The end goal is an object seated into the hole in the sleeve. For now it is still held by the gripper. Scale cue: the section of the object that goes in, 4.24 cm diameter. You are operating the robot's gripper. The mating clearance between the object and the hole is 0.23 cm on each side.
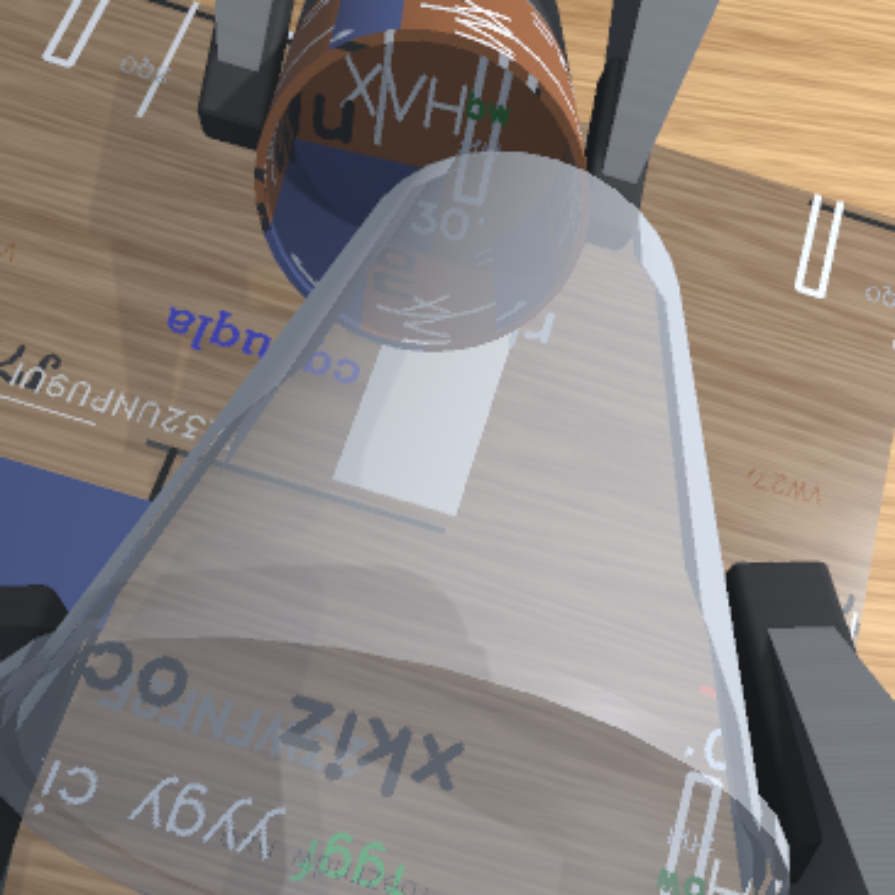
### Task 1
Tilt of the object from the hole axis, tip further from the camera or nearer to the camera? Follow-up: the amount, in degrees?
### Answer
3° nearer

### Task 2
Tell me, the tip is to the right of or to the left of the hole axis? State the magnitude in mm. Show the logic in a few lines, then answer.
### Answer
Tip at (513, 314), hole at (425, 212)
Gap along the axis ≈ 29.9 mm
Pushed straight in, it lands at (506, 199)
Its miss has a component of 81.9 px to the right
Scale that way ≈ 6.69 px/mm
Offset = 81.9 / 6.69 = 12.2 mm
Final answer: 12.2 mm right

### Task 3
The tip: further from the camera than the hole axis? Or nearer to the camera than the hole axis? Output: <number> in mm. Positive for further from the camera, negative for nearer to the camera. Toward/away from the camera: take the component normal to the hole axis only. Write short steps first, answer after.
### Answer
Tip at (513, 314), hole at (425, 212)
Gap along the axis ≈ 29.9 mm
Pushed straight in, it lands at (506, 199)
Its miss has a component of 15.3 px nearer to the camera
Scale that way ≈ 6.42 px/mm
Offset = 15.3 / 6.42 = 2.4 mm
Final answer: -2.4
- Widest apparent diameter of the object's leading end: 335 px
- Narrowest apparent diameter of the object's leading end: 279 px
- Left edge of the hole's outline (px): (266, 208)
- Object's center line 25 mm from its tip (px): (480, 449)
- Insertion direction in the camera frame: [-0.04, -0.77, 0.64]
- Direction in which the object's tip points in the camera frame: [0.14, -0.78, 0.61]
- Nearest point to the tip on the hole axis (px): (418, 329)
